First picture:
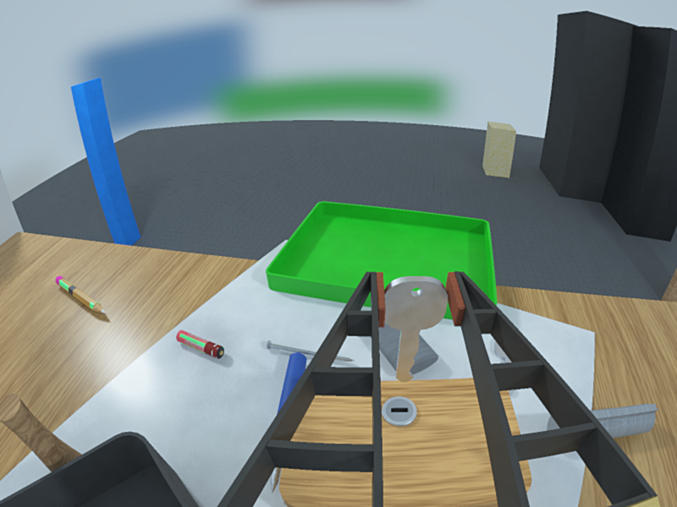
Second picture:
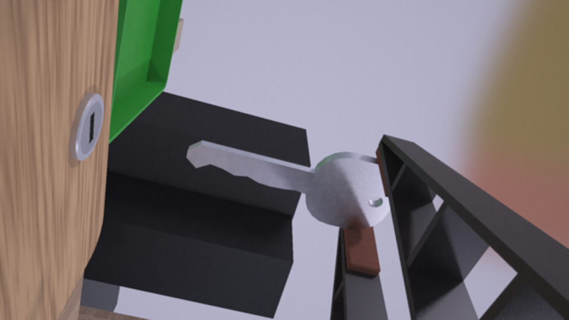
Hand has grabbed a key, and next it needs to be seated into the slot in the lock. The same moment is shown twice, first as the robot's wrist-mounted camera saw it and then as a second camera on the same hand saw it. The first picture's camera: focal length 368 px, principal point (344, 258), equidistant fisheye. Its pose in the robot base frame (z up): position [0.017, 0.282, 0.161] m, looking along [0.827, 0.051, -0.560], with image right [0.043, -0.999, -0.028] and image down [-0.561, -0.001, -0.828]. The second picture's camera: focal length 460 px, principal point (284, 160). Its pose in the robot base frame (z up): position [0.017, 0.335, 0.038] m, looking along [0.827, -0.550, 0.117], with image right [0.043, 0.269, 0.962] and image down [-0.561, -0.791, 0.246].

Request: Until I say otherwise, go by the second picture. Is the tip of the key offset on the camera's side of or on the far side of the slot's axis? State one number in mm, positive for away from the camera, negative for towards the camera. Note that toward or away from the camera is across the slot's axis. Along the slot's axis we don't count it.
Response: +0.1

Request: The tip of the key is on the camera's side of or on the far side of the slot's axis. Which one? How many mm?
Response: far side, 0.1 mm

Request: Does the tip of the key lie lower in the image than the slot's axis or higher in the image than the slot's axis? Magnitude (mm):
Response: higher, 0.1 mm

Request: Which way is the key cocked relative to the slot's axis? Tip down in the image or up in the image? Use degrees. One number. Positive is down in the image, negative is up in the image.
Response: 0
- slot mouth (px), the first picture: (399, 410)
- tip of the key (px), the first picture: (404, 380)
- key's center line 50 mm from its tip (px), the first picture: (415, 295)
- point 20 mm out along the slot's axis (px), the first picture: (403, 387)
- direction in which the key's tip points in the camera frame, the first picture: [0.03, 0.83, 0.56]
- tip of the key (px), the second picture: (187, 151)
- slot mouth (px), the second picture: (91, 127)
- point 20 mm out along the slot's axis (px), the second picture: (168, 147)
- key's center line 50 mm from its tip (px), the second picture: (365, 196)
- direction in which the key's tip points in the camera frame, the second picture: [-0.96, -0.24, -0.12]
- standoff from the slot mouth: 25.2 mm
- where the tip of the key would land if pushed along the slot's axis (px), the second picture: (91, 127)
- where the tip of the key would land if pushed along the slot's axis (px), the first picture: (399, 409)
